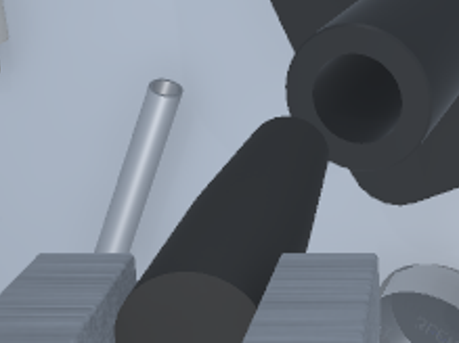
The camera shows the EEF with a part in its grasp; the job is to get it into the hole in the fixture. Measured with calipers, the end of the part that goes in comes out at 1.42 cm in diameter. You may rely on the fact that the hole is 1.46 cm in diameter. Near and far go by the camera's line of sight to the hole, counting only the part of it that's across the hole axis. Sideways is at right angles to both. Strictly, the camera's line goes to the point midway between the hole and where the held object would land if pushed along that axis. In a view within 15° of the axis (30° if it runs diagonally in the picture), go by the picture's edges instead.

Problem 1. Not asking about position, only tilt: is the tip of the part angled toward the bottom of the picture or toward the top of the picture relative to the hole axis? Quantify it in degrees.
Up, 10 degrees
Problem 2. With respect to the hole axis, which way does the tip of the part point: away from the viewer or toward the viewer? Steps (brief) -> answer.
Tip at (288, 153)
30 mm back along its center line: (215, 295)
If it were straight, that would be at (159, 277)
The difference has a component of 23.7 px toward the viewer
At about 8.03 px/mm, that's 23.7 / 8.03 = 3.0 mm
Its tail end leans asin(3.0 / 30) = 6° that way, so its tip points away from the viewer
So: Away
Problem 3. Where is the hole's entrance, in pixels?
(356, 98)
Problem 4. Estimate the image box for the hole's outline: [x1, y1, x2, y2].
[312, 53, 401, 143]
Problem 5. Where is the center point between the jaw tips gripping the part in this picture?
(210, 292)
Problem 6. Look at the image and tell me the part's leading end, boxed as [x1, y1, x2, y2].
[248, 116, 328, 190]
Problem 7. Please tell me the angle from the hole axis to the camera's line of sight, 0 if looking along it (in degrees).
31 degrees
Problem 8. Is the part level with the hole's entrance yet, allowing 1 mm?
No
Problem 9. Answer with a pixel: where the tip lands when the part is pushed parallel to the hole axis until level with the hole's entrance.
(354, 90)
